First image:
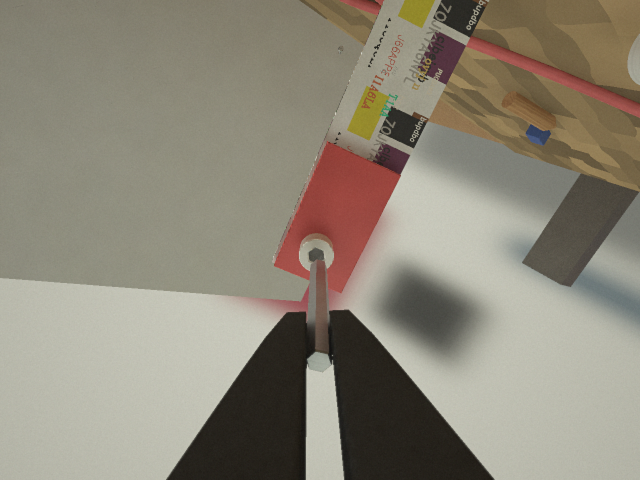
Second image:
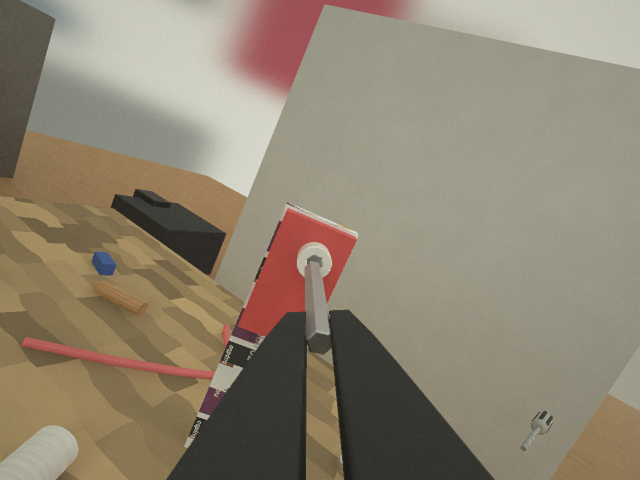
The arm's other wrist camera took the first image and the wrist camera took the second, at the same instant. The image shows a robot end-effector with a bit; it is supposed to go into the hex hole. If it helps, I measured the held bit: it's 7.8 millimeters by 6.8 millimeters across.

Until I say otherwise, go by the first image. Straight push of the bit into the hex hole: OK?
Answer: No. Roll the bit 9.1° clockwise, as seen from its tail end. Move the bit 1.1 mm left and 0.9 mm to the near side. Then slide it straight in.
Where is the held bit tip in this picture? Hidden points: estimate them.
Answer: (318, 266)
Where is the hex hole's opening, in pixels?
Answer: (316, 256)
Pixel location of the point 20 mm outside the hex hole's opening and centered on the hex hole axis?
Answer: (316, 272)
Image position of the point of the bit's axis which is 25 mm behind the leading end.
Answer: (318, 290)
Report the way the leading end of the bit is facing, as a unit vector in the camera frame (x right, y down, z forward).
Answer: [0.01, -0.31, 0.95]
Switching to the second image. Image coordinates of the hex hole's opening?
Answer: (314, 263)
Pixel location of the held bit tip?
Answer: (312, 268)
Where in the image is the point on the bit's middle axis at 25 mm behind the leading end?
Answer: (314, 287)
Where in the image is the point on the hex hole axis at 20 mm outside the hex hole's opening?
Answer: (315, 276)
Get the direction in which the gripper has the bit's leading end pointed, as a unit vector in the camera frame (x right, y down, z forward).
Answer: [-0.04, -0.21, 0.98]
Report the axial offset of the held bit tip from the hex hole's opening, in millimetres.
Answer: 11.4
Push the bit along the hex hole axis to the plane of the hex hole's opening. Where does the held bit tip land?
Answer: (312, 261)
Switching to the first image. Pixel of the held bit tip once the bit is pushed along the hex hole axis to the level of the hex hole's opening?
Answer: (318, 257)
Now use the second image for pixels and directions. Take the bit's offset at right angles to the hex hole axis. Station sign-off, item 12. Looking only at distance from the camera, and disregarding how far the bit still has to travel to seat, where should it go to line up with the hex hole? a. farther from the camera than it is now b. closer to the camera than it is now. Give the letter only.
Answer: a
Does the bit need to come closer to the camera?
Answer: No.
